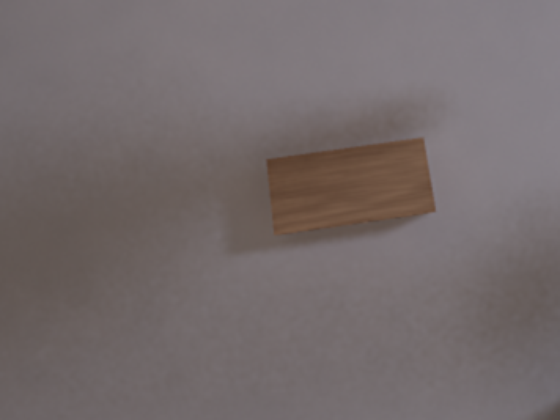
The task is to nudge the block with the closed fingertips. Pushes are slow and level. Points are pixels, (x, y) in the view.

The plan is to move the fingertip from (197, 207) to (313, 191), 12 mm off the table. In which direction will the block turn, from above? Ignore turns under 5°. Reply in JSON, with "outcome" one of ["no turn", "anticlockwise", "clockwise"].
{"outcome": "no turn"}
